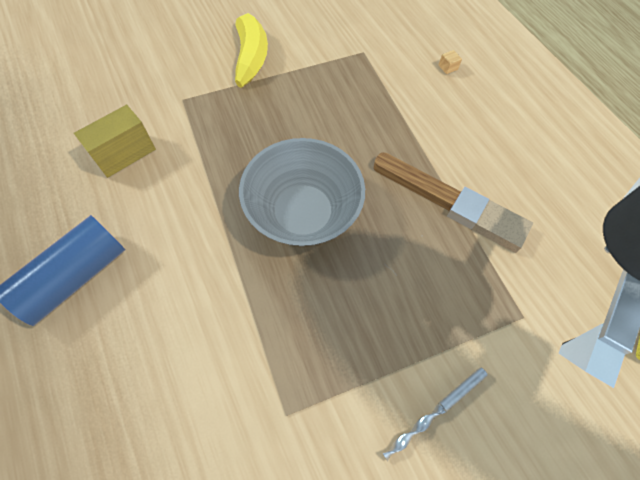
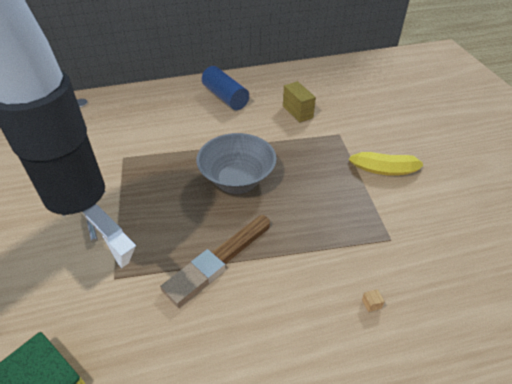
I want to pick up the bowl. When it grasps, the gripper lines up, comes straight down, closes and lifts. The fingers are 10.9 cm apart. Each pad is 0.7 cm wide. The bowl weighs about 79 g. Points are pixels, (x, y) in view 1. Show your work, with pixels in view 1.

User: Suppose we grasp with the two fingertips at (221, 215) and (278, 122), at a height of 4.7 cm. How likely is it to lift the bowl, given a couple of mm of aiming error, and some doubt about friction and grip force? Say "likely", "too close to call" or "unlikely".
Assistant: Way in: clear.
Between the pads: nothing. They close 0.6 cm short of it.
Answer: unlikely
